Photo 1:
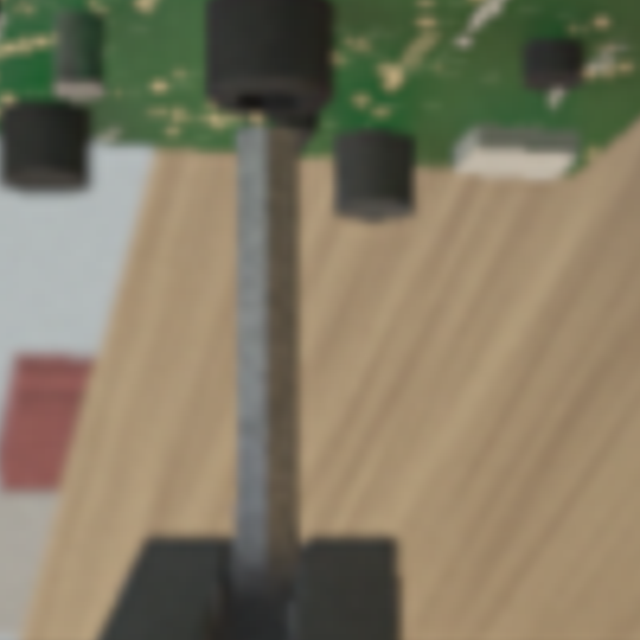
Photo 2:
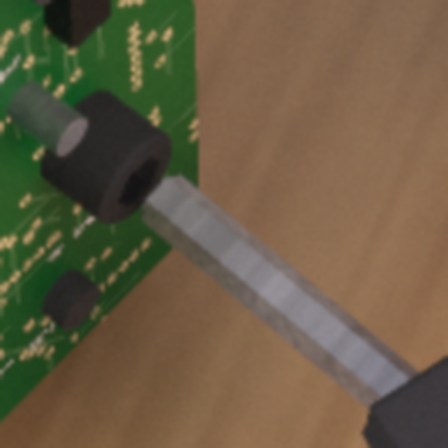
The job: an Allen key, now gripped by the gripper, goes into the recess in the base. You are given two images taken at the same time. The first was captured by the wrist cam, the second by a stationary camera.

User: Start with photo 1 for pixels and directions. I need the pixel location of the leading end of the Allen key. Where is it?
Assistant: [267, 131]

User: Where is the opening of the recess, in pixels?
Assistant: [269, 102]

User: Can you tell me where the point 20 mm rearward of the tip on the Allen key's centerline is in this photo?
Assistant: [267, 416]

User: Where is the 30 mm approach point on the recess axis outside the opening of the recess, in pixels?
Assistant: [266, 528]

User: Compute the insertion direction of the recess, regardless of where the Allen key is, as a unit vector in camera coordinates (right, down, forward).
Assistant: [0.00, -0.99, 0.15]

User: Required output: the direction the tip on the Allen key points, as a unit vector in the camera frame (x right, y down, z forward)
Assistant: [0.00, -0.99, 0.10]

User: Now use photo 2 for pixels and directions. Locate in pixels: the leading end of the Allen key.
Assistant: [158, 195]

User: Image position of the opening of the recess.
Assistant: [139, 181]

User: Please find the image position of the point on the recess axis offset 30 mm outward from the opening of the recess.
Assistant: [419, 392]

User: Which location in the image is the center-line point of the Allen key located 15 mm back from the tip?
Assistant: [291, 306]

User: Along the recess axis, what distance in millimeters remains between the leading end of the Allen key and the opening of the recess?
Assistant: 2 mm

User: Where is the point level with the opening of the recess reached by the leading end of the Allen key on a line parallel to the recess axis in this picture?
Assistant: [139, 181]

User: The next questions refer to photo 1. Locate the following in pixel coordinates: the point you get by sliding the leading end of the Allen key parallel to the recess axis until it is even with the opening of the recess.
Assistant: [267, 102]

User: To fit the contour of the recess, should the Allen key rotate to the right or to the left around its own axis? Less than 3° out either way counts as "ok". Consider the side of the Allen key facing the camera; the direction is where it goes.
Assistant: right

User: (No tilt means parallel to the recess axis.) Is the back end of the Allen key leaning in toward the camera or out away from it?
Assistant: away

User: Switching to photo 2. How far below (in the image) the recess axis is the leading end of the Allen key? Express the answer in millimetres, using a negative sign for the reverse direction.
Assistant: 0

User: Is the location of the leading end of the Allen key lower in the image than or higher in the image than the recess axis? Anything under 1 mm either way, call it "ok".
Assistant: ok
